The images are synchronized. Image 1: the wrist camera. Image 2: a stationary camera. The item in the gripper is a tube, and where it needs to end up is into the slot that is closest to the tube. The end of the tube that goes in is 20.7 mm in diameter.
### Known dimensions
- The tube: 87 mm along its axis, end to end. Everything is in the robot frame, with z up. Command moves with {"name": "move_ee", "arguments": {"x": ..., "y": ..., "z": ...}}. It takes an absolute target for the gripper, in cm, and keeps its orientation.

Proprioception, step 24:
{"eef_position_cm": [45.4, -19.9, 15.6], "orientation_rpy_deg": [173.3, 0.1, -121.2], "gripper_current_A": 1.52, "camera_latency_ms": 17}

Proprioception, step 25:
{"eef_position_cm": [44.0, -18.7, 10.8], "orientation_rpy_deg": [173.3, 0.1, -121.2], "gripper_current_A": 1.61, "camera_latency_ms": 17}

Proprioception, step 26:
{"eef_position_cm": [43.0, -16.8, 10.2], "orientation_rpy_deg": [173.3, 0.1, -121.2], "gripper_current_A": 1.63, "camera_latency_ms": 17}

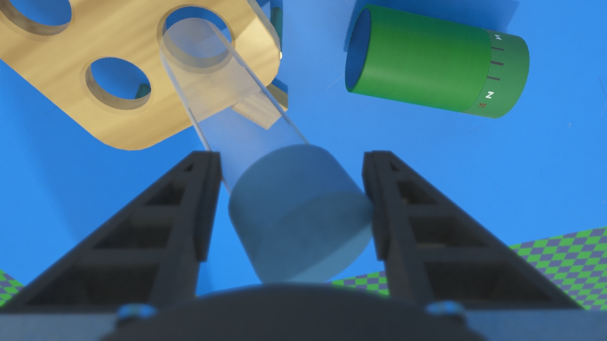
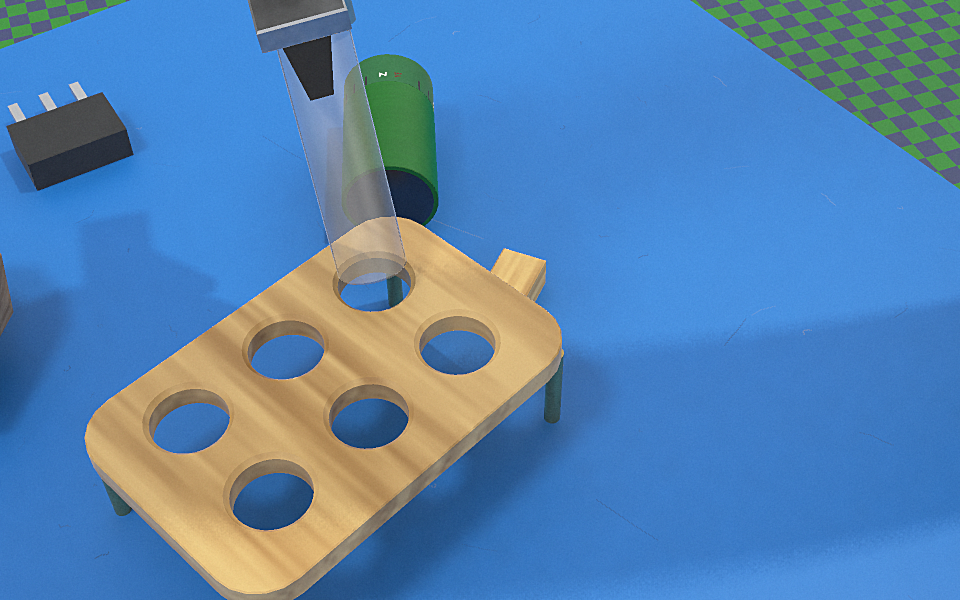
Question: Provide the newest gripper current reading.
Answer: 1.63 A
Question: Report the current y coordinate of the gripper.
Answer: -16.8 cm
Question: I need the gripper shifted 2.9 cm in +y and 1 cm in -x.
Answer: {"name": "move_ee", "arguments": {"x": 42.0, "y": -13.9, "z": 10.2}}
